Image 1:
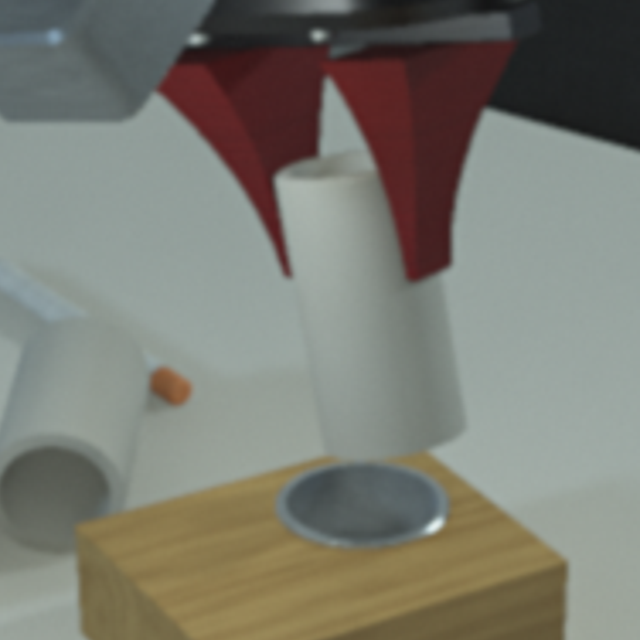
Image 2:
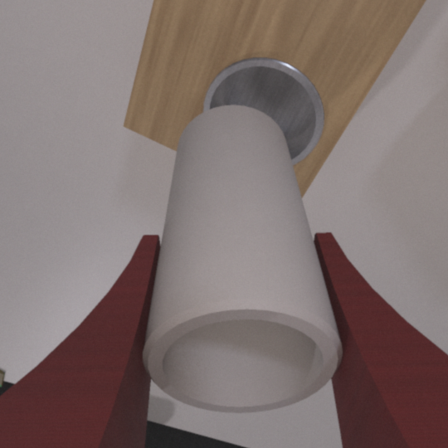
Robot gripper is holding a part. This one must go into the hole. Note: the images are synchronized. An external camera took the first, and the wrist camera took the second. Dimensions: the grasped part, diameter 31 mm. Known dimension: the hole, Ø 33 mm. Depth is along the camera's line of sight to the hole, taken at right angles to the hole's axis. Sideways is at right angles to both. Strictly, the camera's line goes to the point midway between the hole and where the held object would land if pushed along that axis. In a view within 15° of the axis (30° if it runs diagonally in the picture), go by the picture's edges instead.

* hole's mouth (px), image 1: (362,501)
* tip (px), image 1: (395,437)
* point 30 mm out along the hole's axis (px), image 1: (363,378)
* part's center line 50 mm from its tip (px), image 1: (356,211)
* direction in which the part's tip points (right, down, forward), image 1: [0.12, 0.95, 0.28]
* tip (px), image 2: (232,154)
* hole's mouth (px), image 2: (260,119)
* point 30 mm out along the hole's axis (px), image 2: (238,169)
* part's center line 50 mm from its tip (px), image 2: (239,309)
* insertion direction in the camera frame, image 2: [0.26, -0.48, 0.84]
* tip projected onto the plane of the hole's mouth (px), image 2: (244,131)
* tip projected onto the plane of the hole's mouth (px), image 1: (395,500)
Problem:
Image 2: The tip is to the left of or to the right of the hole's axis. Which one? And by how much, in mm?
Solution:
left, 3 mm
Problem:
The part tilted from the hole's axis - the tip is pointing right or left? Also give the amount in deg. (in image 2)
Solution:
left, 16°
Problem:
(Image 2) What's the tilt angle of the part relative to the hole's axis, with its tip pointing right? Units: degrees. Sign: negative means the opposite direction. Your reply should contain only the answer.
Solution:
-16
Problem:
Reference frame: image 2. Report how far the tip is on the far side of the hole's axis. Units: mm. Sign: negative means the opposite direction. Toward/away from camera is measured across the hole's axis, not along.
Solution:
6
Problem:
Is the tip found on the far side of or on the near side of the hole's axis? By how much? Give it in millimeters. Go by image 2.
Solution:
far side, 6 mm
